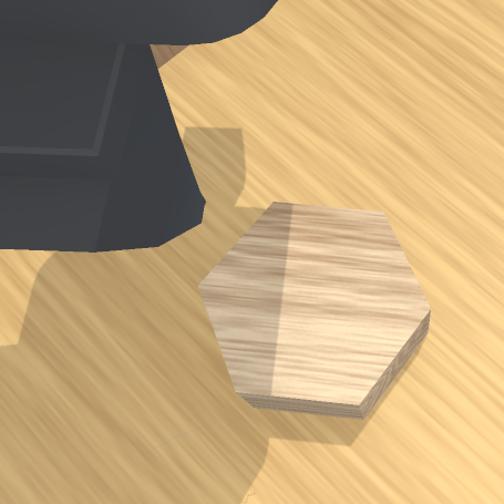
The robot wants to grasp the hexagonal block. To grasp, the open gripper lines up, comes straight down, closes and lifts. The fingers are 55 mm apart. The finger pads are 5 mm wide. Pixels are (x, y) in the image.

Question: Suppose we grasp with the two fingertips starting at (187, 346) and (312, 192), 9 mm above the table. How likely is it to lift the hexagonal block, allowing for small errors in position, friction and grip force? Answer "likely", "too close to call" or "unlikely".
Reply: too close to call
